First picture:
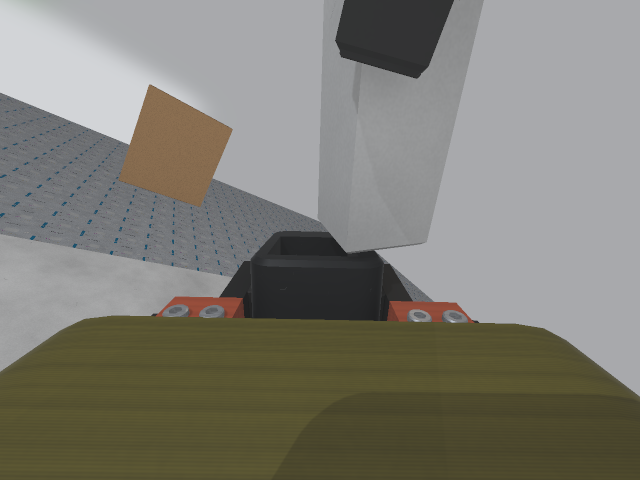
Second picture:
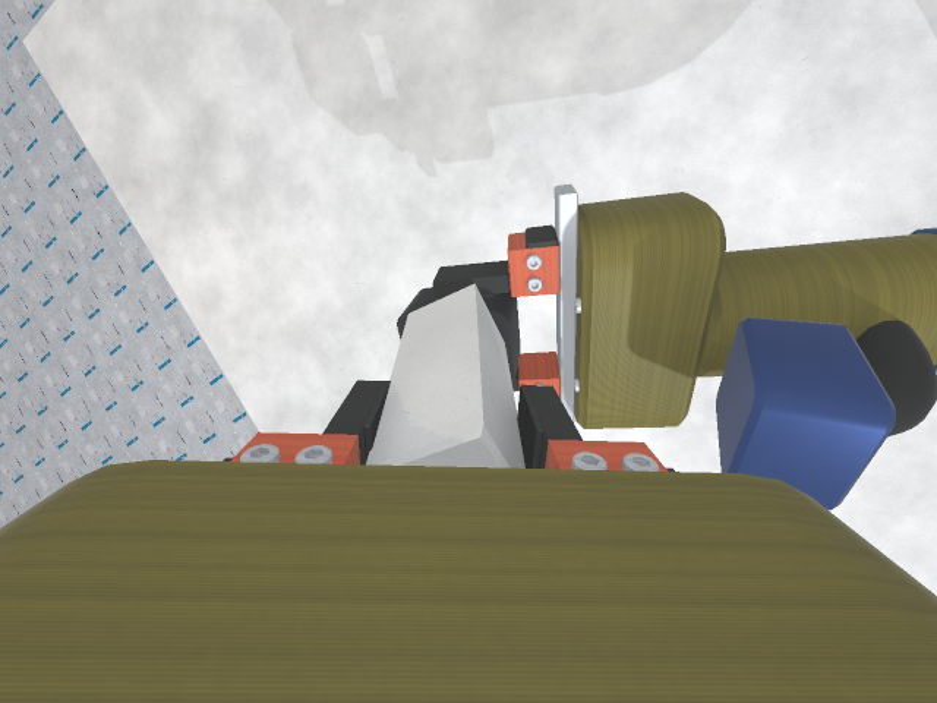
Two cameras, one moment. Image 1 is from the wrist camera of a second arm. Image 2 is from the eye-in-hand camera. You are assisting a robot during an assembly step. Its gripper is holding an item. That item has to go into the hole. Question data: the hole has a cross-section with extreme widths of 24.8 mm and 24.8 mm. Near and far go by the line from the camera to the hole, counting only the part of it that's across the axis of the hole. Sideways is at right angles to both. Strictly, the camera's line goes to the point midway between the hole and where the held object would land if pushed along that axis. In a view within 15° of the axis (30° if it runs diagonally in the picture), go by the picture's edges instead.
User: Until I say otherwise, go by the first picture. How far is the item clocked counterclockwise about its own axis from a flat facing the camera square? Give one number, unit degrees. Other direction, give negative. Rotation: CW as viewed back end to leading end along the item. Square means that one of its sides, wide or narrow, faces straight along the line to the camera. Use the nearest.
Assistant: 30
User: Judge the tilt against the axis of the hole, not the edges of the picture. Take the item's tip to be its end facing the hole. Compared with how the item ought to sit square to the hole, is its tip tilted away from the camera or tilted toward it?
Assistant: Away from the camera
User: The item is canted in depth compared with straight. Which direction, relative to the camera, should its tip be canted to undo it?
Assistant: Toward the camera
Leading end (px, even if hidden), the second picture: x=457, y=326
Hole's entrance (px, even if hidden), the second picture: x=464, y=358
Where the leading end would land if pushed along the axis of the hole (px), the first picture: x=365, y=247
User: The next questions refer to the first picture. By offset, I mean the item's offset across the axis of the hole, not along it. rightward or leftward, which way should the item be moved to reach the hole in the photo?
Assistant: leftward
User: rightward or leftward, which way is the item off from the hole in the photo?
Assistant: rightward
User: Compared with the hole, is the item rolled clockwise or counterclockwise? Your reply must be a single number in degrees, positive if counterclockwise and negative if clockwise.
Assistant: 18
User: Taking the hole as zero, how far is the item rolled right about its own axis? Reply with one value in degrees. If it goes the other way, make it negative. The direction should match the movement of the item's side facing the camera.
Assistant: 18
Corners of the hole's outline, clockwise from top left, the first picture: x=280, y=236, x=348, y=237, x=358, y=256, x=266, y=254
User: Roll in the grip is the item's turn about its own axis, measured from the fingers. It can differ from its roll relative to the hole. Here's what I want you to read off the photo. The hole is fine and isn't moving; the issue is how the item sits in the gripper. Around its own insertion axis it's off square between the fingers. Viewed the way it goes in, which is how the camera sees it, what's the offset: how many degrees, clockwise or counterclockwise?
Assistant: 28 degrees counterclockwise
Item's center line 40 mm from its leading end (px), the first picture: x=385, y=81
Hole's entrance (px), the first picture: x=313, y=244
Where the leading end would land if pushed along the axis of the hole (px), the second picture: x=460, y=320
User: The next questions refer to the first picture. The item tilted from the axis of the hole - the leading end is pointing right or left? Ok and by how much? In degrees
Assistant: Left, 2°
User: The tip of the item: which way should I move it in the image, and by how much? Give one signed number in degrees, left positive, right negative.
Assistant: -2°
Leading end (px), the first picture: x=366, y=232
